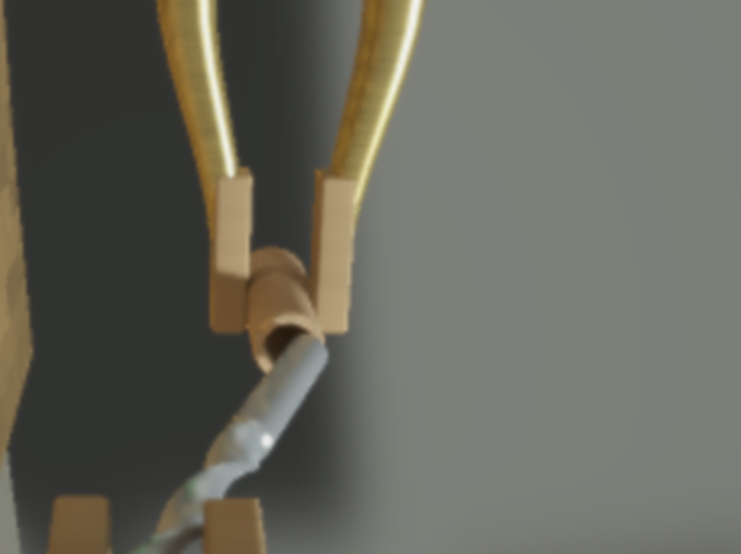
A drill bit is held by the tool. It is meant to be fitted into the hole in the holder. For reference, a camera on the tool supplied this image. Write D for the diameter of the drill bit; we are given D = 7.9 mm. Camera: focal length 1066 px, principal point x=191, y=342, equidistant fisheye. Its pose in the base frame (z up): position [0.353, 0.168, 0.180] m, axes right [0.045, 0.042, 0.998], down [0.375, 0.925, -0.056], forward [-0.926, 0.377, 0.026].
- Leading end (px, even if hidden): x=308, y=352
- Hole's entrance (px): x=288, y=347
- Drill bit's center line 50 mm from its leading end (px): x=229, y=464
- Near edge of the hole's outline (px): x=281, y=324
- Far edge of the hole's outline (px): x=296, y=370
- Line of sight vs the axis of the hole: 23°
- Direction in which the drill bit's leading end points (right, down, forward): [0.34, -0.33, 0.88]
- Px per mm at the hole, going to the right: 5.1
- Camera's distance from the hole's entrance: 20.9 cm
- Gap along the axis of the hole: 2.3 mm
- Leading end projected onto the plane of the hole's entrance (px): x=306, y=347
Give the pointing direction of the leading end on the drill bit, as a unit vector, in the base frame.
[-0.93, 0.04, 0.38]
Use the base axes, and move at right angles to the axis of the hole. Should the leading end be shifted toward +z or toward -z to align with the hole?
-z
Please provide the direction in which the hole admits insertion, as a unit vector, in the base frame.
[-1.00, 0.00, 0.02]
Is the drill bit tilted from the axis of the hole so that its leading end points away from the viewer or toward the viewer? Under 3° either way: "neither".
Away
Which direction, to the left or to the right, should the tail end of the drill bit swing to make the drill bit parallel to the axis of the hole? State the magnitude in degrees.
Right, 20°
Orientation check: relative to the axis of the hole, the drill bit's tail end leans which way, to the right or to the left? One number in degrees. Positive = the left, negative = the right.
20
